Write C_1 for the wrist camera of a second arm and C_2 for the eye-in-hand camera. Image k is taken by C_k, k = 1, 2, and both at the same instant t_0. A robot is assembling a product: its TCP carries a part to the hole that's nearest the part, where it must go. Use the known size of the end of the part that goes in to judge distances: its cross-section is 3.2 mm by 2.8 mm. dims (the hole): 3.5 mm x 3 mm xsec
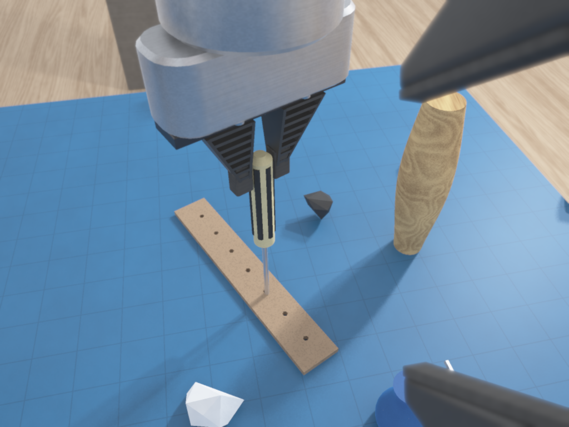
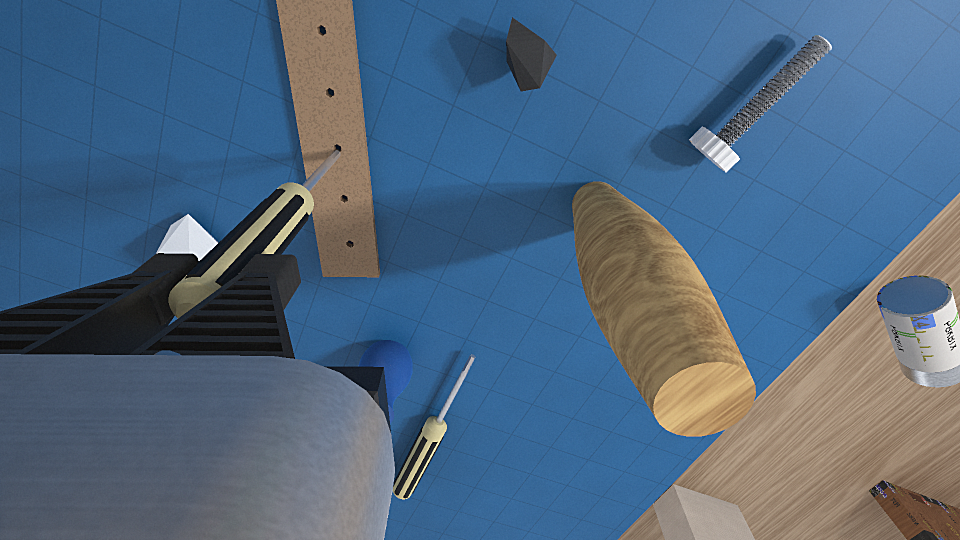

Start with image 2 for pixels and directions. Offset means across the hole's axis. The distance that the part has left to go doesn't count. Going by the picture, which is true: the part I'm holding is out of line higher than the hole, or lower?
lower
